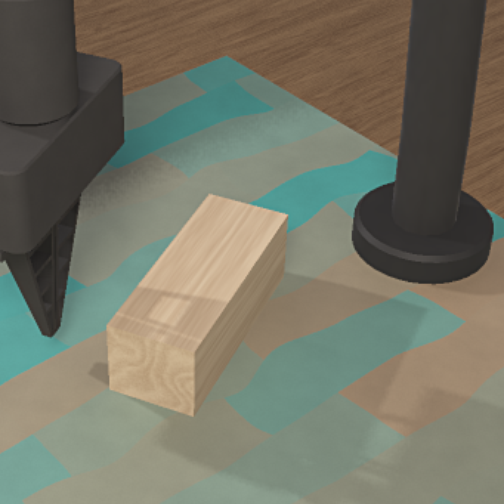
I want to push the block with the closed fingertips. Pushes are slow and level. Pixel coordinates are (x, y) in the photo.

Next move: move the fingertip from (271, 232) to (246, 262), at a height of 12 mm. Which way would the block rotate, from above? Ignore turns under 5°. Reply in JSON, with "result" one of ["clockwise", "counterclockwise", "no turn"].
{"result": "no turn"}
